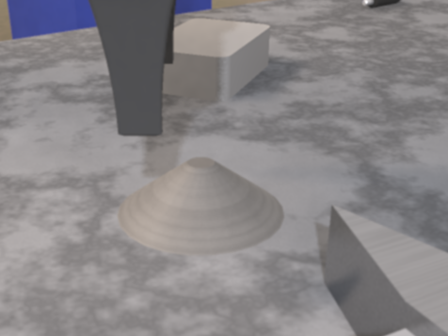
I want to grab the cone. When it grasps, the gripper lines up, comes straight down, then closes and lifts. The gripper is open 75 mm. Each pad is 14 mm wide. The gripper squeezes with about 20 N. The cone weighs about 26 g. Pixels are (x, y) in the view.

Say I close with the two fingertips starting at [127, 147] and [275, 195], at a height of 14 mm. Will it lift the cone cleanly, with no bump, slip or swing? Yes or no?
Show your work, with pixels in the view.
Way in: clear.
The fingers overlap it by 7 mm from their tips.
They meet a corner or a slope.
That's too steep for friction to hold.
Answer: No
